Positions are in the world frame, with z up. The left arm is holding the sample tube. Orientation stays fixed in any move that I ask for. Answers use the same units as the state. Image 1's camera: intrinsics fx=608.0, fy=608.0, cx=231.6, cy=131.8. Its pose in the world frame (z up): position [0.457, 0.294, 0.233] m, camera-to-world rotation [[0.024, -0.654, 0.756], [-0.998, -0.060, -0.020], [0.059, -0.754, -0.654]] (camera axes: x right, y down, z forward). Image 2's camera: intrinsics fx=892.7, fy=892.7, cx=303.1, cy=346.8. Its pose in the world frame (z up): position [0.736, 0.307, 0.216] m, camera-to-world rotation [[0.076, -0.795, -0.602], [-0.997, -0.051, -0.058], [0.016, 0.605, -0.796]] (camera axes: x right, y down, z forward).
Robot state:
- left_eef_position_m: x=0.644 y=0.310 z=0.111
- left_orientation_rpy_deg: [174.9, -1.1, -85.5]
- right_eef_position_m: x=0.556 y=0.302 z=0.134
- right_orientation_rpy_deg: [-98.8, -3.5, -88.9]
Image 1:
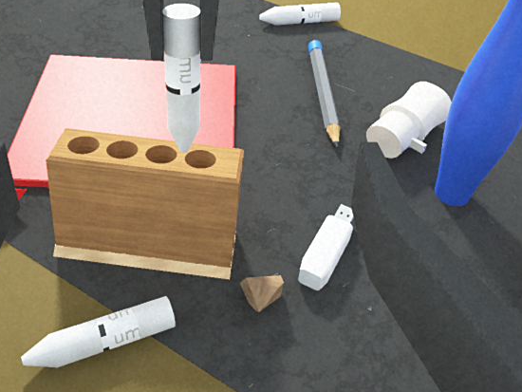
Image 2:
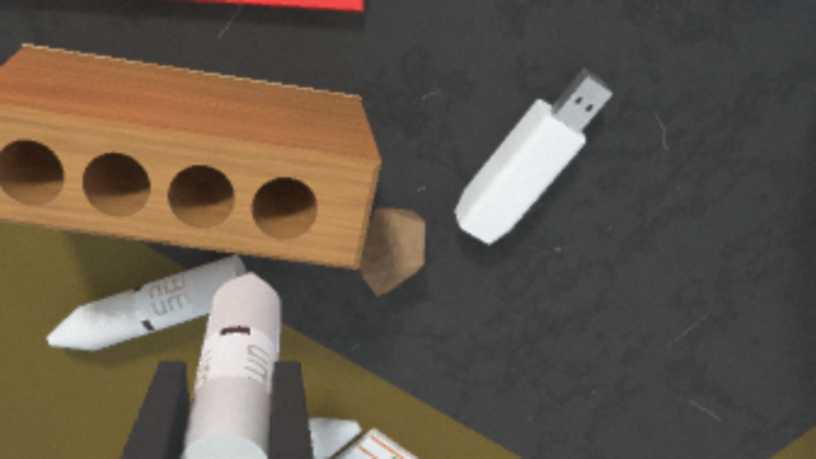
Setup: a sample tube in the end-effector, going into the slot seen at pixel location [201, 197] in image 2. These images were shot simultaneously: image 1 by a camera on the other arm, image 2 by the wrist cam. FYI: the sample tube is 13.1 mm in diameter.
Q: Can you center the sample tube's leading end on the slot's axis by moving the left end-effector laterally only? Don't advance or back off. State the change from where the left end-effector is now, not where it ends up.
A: x=0.012 y=0.011 z=-0.001
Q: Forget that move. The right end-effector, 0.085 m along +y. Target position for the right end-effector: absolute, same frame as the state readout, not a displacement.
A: x=0.556 y=0.387 z=0.134
